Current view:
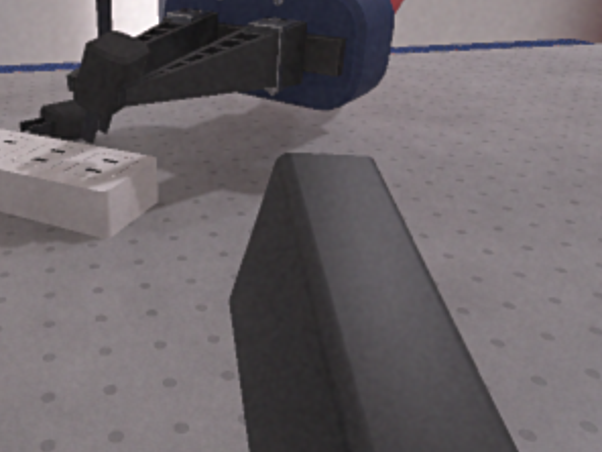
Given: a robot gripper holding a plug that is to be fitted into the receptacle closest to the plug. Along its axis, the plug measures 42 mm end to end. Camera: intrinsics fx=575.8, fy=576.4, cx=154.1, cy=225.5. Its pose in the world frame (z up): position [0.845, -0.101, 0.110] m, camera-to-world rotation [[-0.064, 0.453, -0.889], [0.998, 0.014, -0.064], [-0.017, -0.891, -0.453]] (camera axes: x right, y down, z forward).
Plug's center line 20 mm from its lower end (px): (105, 94)
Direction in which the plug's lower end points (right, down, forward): [-0.30, 0.76, 0.58]
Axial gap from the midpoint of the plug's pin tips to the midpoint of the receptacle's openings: 12.8 mm
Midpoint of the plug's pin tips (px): (93, 136)
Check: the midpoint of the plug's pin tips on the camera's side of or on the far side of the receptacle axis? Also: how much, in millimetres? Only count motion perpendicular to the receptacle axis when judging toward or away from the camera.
Hard to tell from this view: somewhere between 7.0 mm to the camera's side and 3.0 mm to the far side. I'd look again from closer, or from another side.
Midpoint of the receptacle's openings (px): (101, 165)
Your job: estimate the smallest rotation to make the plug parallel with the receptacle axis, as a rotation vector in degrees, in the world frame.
[19, -9, 0]
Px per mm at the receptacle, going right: 2.3
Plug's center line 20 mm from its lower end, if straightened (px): (90, 89)
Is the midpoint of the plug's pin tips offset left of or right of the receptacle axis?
Left
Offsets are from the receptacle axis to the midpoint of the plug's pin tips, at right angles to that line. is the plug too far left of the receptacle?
yes
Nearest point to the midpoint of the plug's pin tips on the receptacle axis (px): (100, 137)
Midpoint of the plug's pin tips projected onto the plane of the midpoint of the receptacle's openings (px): (95, 164)
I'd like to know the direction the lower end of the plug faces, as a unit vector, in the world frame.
[-0.16, -0.33, -0.93]
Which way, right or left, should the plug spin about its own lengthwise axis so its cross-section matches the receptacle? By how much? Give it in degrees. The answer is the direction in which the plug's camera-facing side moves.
Hard to tell from this view: probably between 15° left and 14° right. I'd look again from closer, or from another side.
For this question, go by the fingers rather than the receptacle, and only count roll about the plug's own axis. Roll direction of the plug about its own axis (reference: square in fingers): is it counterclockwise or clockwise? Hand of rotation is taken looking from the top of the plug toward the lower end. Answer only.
Counterclockwise
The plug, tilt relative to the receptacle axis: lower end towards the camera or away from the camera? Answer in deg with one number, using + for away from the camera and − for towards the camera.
13
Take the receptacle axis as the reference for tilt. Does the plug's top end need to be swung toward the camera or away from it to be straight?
The top end needs to be swung away from the camera.
